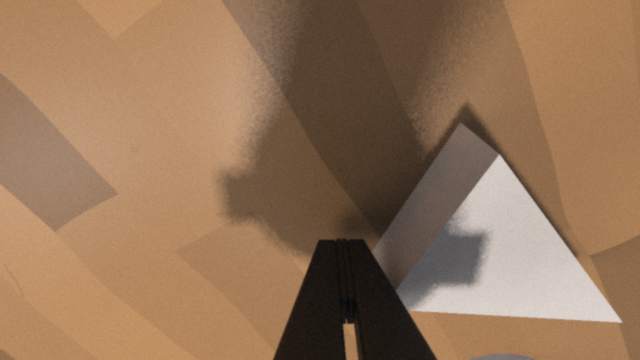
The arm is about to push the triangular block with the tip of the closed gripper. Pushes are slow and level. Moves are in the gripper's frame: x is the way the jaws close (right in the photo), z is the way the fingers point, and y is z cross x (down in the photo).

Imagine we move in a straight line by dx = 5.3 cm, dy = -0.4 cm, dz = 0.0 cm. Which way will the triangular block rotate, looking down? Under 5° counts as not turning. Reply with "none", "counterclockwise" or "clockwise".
counterclockwise

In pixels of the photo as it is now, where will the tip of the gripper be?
(475, 241)
